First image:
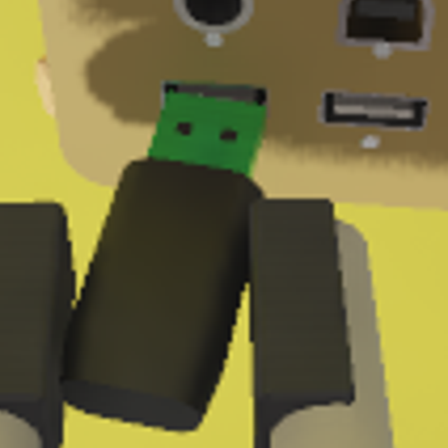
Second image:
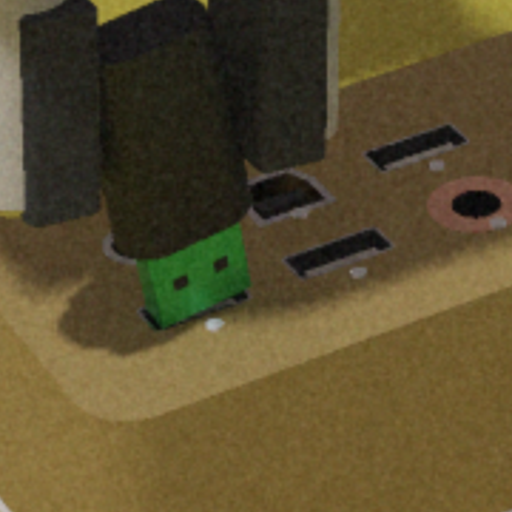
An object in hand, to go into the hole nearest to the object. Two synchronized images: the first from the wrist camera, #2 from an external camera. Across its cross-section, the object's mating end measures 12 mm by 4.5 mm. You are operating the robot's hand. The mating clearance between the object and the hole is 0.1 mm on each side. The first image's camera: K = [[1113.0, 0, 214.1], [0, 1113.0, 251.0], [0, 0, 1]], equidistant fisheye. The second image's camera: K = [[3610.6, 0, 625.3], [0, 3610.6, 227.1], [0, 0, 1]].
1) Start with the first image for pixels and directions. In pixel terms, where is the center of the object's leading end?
(217, 109)
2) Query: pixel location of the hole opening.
(214, 100)
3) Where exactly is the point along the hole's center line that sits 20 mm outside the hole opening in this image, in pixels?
(197, 225)
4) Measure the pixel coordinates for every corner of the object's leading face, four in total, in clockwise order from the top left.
(168, 89), (266, 104), (265, 129), (170, 114)
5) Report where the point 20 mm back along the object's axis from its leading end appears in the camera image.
(177, 241)
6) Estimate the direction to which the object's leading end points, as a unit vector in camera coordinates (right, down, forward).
[0.22, -0.80, 0.56]
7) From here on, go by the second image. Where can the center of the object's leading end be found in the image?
(199, 298)
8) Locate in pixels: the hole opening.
(194, 304)
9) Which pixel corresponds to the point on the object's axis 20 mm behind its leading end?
(172, 171)
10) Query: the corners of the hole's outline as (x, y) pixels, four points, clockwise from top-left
(138, 310), (231, 278), (250, 297), (156, 330)
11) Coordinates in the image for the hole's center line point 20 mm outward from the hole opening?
(181, 163)
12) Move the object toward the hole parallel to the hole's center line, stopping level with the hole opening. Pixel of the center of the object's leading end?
(200, 305)
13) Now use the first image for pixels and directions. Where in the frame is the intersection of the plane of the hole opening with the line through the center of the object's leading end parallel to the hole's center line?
(218, 103)
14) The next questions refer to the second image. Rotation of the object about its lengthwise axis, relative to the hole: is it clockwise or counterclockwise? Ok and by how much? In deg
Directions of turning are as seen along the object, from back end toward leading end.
0 degrees
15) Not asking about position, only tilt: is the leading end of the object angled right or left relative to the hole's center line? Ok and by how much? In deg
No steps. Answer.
5 degrees right
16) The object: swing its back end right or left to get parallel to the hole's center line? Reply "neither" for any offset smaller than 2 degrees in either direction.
Right
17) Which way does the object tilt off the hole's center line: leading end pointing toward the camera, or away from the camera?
Away
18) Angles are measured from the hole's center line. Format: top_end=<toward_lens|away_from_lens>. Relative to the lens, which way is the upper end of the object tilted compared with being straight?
top_end=toward_lens
